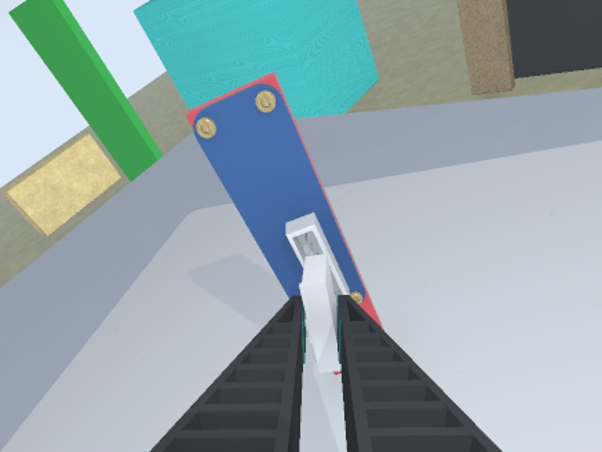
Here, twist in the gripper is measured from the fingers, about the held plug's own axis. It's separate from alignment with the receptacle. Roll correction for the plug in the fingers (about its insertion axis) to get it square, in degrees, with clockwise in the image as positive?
9°
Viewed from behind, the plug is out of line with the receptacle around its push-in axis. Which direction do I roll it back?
Counterclockwise
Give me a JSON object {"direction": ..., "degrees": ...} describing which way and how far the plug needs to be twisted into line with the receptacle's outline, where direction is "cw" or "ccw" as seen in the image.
{"direction": "ccw", "degrees": 12}
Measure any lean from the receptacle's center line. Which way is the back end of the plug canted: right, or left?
It's canted left.
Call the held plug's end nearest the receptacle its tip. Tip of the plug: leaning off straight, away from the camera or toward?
Away
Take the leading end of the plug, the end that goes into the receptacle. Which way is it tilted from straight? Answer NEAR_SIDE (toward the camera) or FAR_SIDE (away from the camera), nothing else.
FAR_SIDE
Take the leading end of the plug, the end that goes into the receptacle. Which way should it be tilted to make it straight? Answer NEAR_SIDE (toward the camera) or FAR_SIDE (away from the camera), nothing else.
NEAR_SIDE
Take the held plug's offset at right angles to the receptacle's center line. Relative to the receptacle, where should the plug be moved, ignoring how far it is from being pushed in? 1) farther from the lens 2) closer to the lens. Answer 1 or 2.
2
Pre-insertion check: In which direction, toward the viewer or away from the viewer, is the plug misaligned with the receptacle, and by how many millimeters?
Away from the viewer, 2.4 mm
